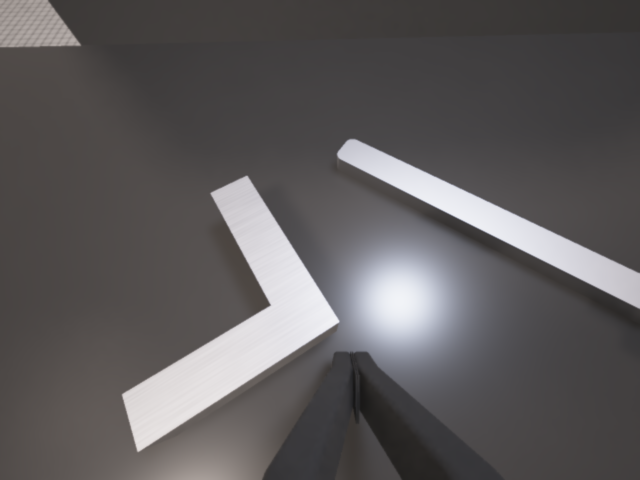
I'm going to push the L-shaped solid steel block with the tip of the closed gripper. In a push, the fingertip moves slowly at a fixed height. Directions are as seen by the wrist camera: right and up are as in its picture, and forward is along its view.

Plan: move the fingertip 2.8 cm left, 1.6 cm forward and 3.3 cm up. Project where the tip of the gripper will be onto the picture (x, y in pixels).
(300, 301)

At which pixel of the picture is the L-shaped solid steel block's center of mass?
(254, 303)

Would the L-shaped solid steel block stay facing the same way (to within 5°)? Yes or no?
No

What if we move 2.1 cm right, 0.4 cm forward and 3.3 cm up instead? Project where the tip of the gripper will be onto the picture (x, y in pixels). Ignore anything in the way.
(389, 307)
